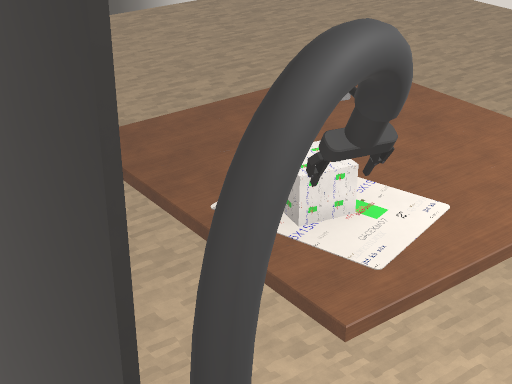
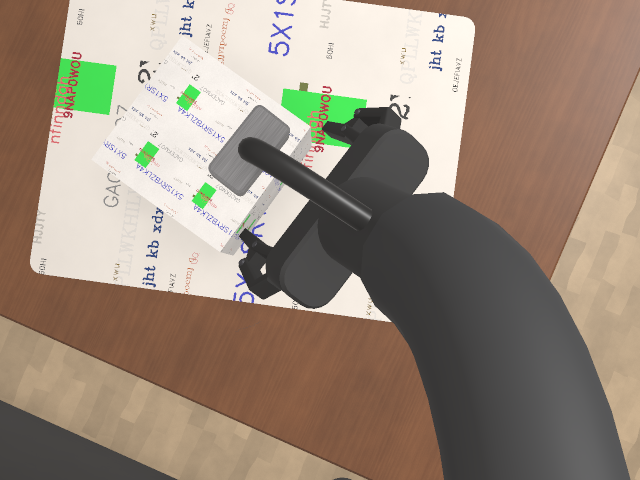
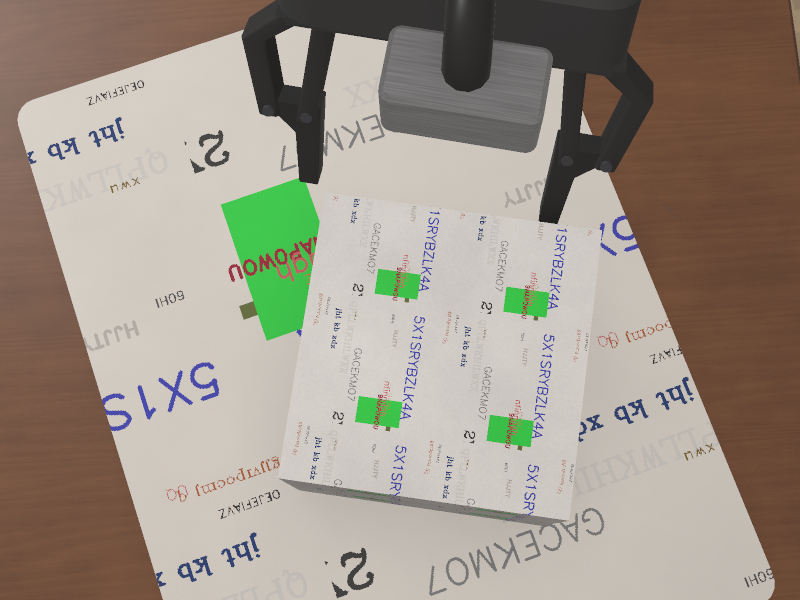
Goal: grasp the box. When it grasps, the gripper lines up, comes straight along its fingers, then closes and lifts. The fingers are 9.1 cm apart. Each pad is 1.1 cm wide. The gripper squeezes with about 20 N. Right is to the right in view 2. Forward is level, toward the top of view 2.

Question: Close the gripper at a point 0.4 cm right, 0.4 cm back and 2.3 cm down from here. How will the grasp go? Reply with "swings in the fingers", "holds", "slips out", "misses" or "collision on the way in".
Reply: misses
